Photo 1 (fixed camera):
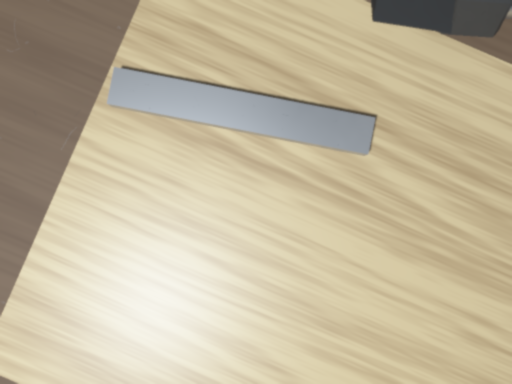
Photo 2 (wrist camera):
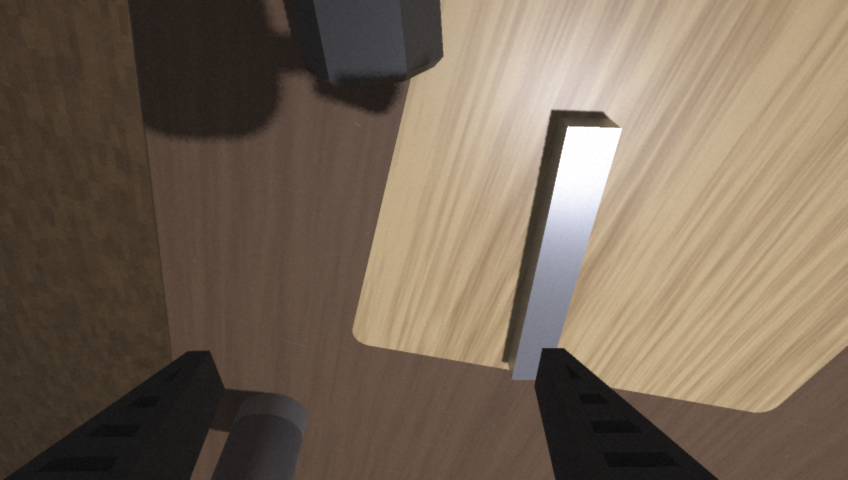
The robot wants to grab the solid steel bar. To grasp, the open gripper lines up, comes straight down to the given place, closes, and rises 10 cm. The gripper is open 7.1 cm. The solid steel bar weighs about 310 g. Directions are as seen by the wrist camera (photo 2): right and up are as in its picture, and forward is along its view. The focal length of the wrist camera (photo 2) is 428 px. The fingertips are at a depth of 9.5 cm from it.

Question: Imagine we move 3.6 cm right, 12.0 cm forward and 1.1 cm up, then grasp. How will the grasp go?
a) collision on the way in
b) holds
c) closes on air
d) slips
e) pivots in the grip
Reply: a
